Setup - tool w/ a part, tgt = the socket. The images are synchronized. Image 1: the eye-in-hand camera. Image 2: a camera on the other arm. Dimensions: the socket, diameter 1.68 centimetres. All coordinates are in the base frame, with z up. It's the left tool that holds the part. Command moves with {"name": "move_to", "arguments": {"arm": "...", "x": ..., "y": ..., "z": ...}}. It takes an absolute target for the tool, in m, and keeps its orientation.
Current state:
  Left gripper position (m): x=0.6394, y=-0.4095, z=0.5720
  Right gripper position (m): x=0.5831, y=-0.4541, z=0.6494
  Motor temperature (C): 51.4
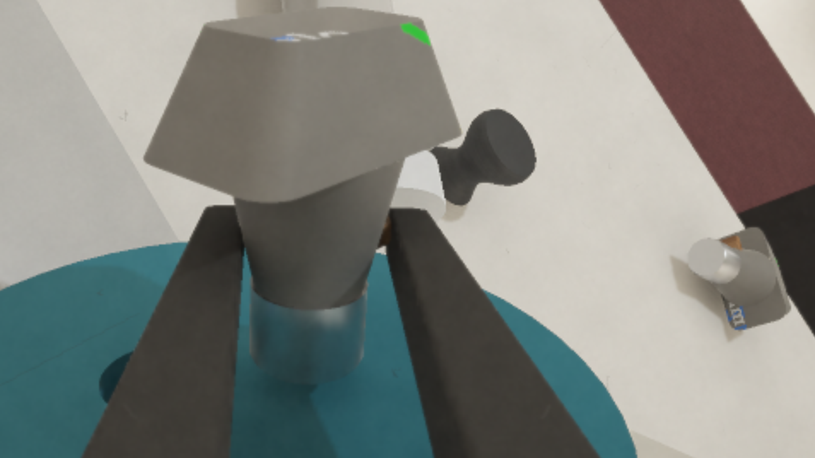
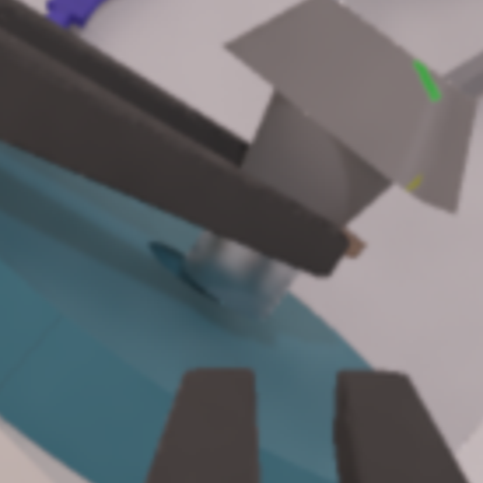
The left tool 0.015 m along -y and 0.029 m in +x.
{"name": "move_to", "arguments": {"arm": "left", "x": 0.6684, "y": -0.4245, "z": 0.5720}}
